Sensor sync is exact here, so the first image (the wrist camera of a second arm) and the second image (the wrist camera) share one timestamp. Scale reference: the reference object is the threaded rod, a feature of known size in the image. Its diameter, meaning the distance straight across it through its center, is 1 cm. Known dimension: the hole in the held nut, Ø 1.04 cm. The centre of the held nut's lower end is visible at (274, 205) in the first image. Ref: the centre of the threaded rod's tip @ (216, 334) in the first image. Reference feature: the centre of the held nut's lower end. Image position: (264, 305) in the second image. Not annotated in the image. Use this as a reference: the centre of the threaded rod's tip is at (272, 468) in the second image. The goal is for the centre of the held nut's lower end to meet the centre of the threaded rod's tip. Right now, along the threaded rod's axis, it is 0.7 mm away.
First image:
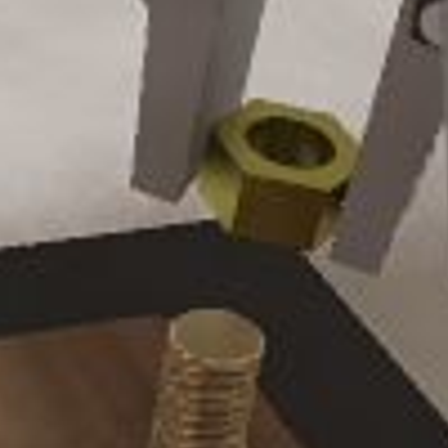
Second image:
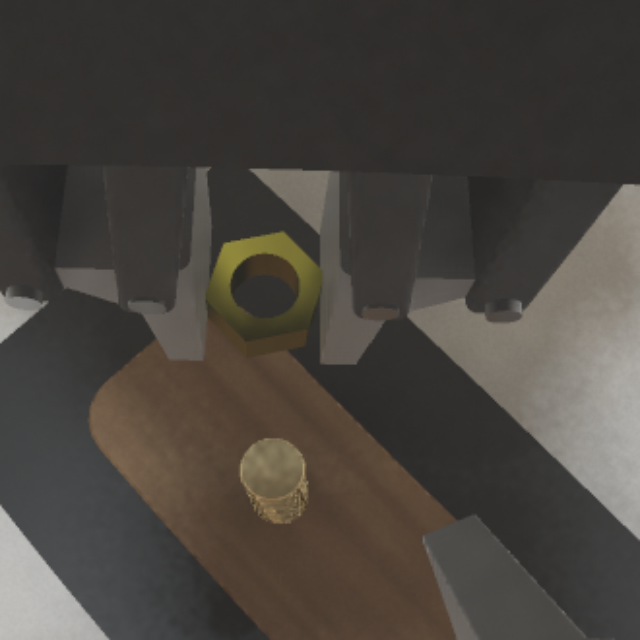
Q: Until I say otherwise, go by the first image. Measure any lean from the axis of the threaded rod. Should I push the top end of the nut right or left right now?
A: Left
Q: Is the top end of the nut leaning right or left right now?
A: Right
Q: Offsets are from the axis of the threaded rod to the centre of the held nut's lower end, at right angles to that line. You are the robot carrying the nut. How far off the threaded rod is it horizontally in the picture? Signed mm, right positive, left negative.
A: +4 mm
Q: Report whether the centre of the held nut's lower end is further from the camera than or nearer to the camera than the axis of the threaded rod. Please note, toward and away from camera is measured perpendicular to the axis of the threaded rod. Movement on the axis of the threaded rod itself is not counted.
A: further
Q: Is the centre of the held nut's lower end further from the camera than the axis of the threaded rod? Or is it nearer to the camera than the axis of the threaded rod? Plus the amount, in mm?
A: 26 mm further
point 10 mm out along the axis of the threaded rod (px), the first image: (231, 252)
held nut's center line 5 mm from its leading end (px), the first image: (283, 168)
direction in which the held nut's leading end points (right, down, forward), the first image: [-0.15, 0.85, 0.51]
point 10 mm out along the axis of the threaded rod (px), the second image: (268, 454)
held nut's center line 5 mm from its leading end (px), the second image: (264, 293)
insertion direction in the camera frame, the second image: [0.07, 0.40, 0.91]
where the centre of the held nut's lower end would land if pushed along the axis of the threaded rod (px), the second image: (264, 307)
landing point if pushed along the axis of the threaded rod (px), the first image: (273, 211)
